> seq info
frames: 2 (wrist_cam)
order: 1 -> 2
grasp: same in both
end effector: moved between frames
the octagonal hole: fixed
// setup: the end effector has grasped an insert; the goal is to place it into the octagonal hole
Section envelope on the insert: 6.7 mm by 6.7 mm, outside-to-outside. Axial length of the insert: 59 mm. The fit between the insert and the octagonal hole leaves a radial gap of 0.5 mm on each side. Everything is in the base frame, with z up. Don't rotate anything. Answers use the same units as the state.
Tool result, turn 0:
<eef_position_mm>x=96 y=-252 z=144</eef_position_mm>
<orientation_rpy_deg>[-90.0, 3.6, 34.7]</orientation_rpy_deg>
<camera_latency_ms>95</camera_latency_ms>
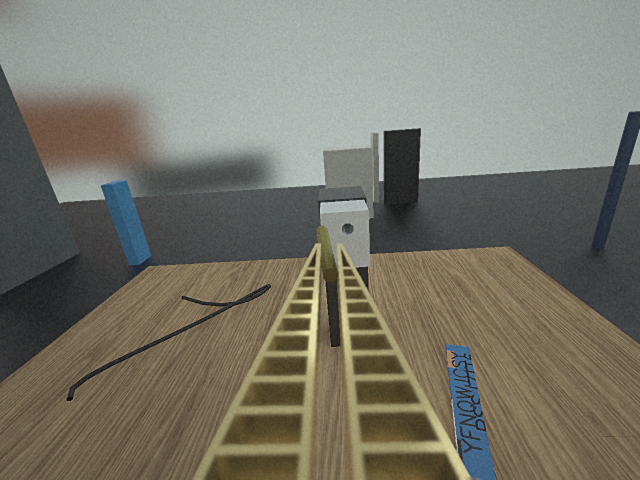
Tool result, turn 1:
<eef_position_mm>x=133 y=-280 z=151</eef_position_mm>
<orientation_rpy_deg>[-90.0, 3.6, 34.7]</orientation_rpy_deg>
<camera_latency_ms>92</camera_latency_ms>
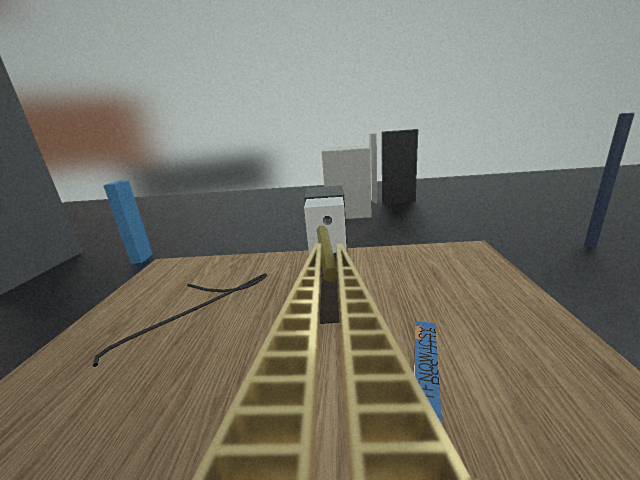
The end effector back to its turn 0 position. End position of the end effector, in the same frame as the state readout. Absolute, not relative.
x=96 y=-252 z=144
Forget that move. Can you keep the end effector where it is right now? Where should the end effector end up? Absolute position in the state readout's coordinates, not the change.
x=133 y=-280 z=151
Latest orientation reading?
[-90.0, 3.6, 34.7]
